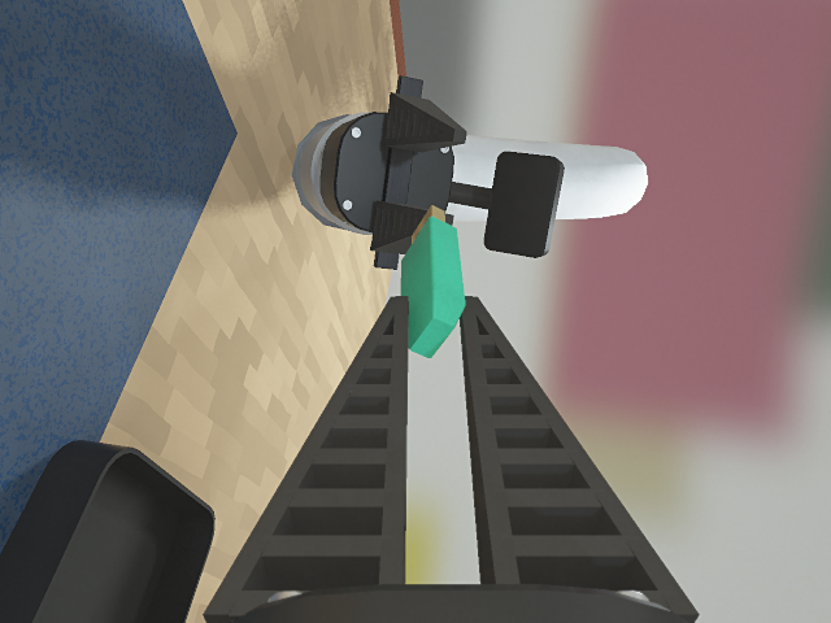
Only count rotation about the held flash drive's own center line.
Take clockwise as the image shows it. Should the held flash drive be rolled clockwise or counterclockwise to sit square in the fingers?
Counterclockwise
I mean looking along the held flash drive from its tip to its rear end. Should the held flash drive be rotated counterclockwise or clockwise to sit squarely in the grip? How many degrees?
Clockwise, 29 deg
